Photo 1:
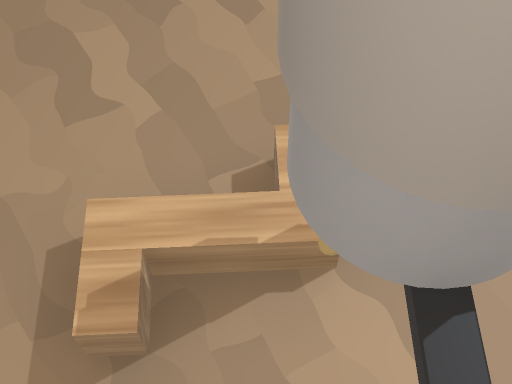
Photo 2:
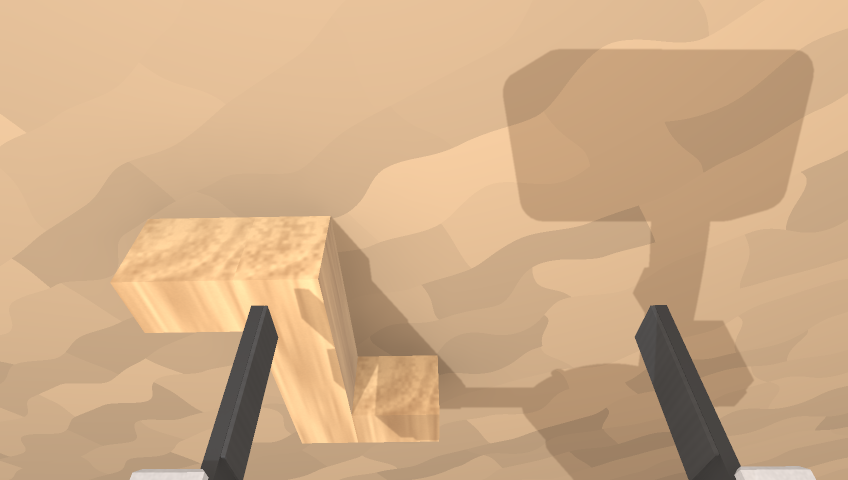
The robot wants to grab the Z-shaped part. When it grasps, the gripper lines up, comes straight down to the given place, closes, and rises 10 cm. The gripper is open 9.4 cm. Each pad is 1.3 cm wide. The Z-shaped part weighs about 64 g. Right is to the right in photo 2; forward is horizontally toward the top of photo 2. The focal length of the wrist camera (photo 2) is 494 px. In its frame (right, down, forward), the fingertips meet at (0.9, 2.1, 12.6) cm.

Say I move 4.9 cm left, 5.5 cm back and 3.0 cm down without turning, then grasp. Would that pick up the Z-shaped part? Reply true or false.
true

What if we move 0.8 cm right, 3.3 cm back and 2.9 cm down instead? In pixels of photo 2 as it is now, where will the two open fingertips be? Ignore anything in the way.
(336, 309) and (609, 309)

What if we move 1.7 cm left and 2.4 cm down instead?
(232, 254) and (556, 254)

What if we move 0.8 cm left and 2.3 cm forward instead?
(216, 259) and (638, 259)
